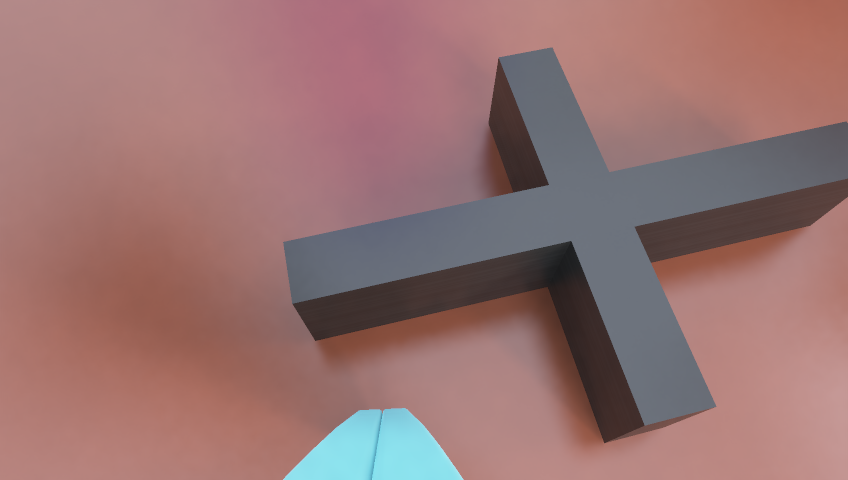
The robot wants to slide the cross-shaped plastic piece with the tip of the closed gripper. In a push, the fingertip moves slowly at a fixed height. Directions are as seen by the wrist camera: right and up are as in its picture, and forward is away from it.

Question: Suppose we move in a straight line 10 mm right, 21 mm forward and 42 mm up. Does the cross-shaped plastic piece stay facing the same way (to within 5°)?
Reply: No.
